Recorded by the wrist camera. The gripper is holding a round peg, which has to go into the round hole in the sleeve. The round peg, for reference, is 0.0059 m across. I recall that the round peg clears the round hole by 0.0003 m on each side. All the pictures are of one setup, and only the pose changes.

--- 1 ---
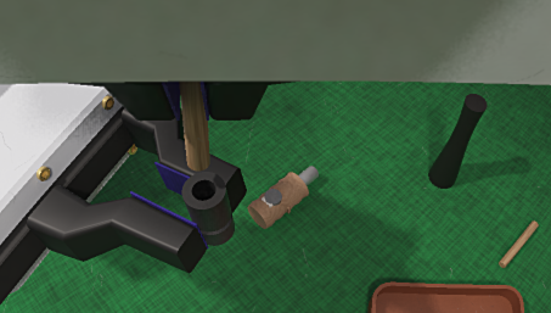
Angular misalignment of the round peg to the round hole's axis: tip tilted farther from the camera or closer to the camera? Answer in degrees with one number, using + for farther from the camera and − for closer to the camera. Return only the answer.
-1

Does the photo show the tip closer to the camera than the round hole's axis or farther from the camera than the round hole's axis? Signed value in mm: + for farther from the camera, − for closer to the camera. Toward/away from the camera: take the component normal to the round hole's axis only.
3.6
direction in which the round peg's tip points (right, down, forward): [-0.02, 0.67, 0.74]
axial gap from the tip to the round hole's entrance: 7.5 mm

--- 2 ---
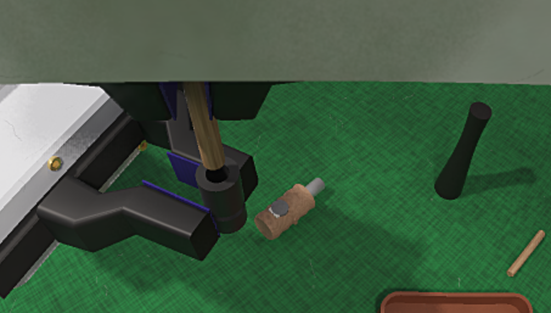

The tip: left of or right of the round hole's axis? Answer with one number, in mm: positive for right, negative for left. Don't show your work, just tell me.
-0.1

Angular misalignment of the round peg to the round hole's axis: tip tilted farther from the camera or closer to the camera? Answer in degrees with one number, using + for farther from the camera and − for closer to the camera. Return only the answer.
1

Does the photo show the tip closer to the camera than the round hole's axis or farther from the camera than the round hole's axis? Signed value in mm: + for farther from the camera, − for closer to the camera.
0.1
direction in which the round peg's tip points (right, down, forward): [0.10, 0.66, 0.74]
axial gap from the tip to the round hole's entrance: 4.9 mm

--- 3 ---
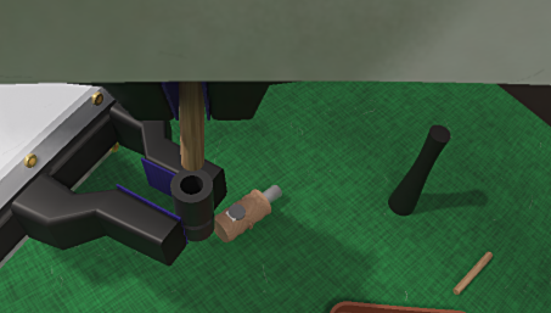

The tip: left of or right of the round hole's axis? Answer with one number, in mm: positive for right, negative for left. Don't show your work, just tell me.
0.9

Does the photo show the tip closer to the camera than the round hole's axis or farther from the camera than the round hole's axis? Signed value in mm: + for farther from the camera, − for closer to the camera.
-1.5
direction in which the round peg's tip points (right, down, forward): [-0.07, 0.67, 0.74]
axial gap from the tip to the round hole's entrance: 11.8 mm

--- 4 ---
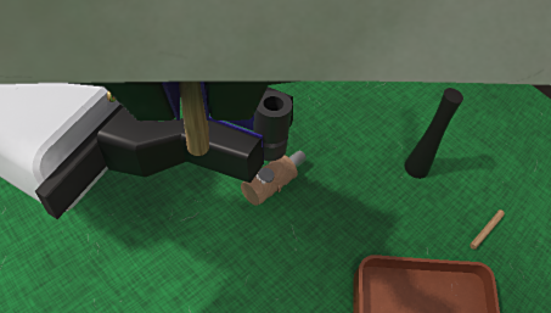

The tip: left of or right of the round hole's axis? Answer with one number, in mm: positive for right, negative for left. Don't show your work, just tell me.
-21.6

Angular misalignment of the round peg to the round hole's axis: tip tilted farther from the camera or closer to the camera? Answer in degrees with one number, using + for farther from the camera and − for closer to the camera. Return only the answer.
12

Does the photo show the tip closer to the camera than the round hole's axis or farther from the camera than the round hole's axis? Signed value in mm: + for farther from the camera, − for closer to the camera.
-27.3
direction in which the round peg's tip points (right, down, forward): [-0.03, 0.51, 0.86]
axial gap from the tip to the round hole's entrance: 10.6 mm

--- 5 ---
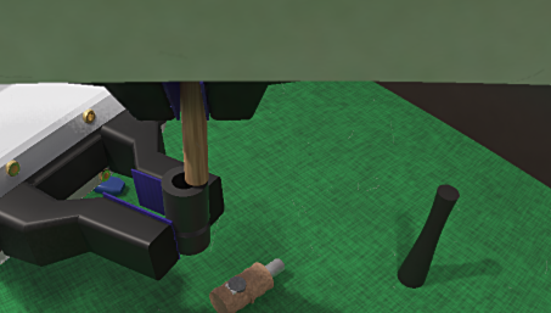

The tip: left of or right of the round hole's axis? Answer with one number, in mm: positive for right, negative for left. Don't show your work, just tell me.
3.1

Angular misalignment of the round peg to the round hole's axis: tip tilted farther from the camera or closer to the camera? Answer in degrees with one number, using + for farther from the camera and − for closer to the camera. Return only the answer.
0
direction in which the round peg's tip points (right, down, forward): [-0.02, 0.82, 0.56]
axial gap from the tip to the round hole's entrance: 0.5 mm
